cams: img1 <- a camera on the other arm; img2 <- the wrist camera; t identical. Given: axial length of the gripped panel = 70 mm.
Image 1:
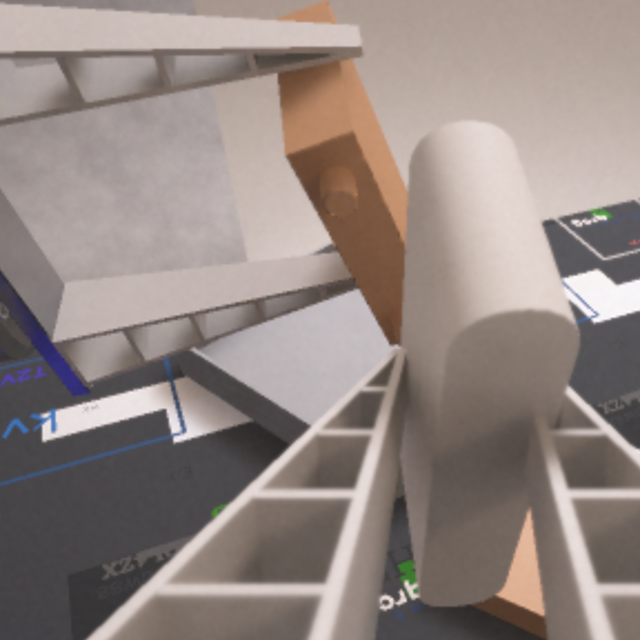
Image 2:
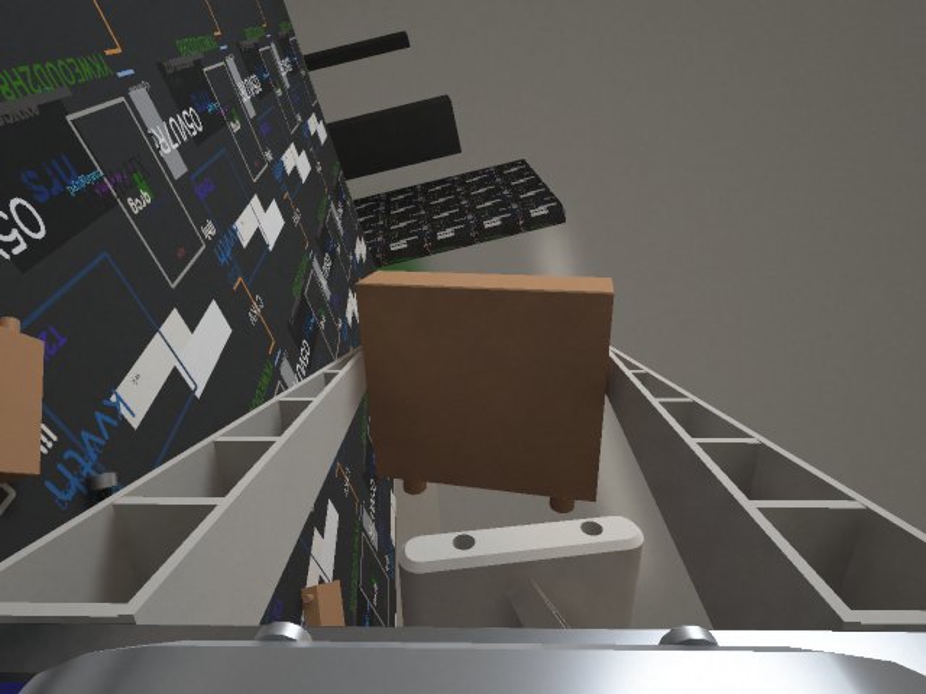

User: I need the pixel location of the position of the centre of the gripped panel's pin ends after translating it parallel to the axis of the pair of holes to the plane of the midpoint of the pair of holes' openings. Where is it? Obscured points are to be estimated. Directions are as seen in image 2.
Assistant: (486, 563)
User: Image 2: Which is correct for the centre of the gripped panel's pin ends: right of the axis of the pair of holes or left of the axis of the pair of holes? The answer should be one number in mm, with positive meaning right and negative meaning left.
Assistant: -14.6
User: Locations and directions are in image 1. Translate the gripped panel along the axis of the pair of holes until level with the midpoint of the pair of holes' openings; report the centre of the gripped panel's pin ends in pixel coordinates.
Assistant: (390, 363)
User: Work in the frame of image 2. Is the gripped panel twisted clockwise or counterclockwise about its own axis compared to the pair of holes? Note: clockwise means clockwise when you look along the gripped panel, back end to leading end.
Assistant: clockwise
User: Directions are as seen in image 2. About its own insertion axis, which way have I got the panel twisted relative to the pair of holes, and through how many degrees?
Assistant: Clockwise, through 21 degrees.
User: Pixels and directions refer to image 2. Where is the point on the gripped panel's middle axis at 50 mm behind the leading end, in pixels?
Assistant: (484, 350)
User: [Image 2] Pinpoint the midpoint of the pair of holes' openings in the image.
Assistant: (528, 535)
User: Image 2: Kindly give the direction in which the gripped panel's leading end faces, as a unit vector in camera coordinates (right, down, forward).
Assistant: [0.02, 0.93, 0.38]
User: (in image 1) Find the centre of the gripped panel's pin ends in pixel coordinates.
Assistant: (379, 278)
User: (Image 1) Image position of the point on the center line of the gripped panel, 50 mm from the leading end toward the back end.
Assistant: (355, 156)
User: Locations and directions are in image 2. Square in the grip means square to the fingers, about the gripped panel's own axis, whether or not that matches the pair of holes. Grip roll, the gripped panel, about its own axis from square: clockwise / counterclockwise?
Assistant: clockwise
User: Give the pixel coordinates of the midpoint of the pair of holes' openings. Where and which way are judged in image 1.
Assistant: (450, 303)
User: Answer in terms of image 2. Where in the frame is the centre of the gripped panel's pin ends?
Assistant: (486, 497)
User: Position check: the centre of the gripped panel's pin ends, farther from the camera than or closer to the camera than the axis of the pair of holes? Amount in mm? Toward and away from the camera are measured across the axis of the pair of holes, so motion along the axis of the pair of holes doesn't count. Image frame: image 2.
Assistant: closer, 15.1 mm
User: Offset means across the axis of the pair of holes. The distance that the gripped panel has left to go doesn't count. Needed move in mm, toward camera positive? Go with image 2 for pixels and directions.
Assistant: -15.1 mm
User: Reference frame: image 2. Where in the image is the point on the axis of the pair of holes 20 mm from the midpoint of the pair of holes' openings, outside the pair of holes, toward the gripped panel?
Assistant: (530, 487)
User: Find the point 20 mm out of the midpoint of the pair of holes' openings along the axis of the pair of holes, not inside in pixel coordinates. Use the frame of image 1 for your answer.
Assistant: (436, 237)
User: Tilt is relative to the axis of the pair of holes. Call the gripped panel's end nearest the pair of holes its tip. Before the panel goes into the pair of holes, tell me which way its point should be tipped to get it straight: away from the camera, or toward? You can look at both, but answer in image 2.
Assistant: Toward
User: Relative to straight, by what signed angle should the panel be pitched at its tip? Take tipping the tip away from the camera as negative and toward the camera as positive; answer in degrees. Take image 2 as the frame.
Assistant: +2°
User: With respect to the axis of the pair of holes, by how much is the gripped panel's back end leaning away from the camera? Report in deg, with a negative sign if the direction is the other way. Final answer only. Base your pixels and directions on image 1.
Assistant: 1
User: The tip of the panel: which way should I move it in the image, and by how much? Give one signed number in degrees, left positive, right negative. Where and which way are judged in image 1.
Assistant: 2°
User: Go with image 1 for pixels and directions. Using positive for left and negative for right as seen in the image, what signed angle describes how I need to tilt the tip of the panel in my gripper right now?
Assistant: 2°
